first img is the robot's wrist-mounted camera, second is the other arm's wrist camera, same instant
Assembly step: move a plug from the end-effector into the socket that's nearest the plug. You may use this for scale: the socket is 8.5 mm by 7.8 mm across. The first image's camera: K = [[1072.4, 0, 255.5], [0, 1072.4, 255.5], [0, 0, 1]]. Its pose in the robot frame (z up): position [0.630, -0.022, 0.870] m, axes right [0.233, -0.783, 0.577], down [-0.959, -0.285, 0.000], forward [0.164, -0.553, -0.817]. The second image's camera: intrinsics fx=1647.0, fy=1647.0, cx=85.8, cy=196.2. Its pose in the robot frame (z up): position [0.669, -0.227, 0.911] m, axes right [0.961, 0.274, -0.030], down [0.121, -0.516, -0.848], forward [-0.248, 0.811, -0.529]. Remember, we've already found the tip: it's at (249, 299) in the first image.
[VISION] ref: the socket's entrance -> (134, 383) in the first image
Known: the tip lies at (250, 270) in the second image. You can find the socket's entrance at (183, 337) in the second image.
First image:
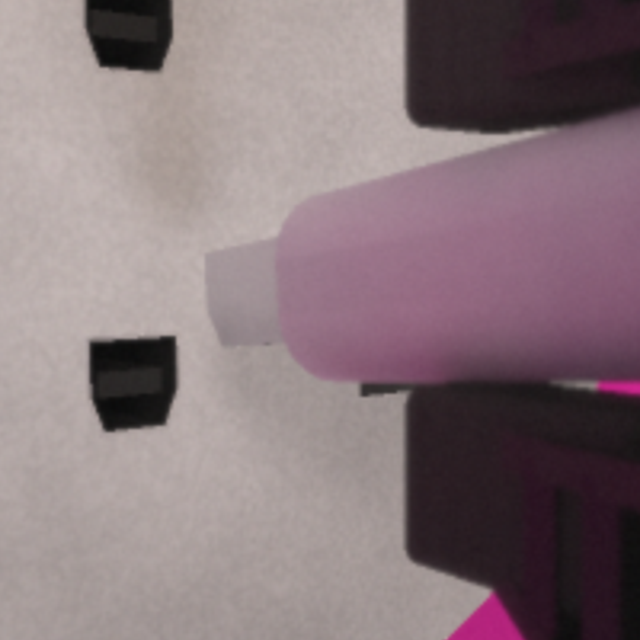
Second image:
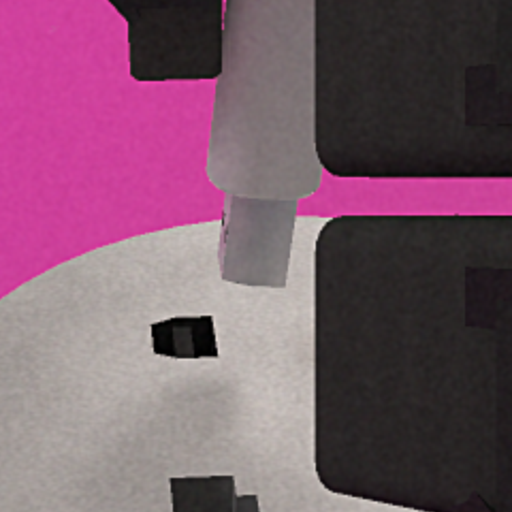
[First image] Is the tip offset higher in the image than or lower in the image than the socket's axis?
higher
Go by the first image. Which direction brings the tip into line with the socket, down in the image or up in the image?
down
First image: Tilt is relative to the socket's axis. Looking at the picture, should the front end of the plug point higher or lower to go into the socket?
higher
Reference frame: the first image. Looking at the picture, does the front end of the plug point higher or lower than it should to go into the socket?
lower
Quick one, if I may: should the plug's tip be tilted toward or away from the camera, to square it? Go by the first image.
Toward
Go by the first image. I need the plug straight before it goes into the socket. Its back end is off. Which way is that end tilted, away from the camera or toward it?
Toward the camera.
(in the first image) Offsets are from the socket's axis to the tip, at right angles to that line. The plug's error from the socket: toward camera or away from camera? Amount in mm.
Away from camera, 2.3 mm.
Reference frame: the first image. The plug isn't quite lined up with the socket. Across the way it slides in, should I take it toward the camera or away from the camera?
toward
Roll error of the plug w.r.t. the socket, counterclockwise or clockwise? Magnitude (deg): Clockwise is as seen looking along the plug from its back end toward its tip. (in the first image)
clockwise, 1°
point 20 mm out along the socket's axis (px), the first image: (270, 410)
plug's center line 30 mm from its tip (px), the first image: (523, 262)
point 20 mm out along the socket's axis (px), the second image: (183, 200)
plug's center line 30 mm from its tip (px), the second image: (282, 33)
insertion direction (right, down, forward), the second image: [0.03, 0.85, 0.53]
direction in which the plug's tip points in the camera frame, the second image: [-0.07, 0.89, 0.46]
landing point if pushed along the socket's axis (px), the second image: (247, 353)
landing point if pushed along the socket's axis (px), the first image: (170, 294)
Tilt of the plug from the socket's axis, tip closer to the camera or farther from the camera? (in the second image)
closer
